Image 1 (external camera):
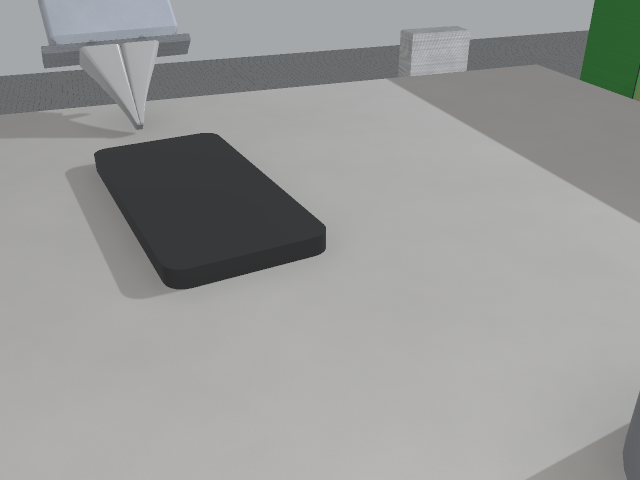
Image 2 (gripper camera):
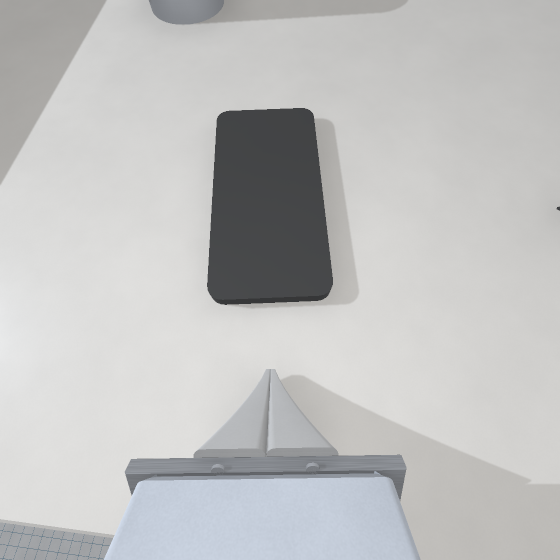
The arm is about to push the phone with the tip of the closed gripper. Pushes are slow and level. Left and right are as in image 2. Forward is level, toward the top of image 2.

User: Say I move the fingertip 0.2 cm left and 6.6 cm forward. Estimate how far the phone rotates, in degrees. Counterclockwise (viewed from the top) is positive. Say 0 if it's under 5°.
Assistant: 0

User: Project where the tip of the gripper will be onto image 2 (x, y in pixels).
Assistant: [269, 268]

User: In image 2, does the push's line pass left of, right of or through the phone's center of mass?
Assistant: Through it

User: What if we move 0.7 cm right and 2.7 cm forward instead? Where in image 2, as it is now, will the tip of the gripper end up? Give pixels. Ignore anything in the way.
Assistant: [283, 327]
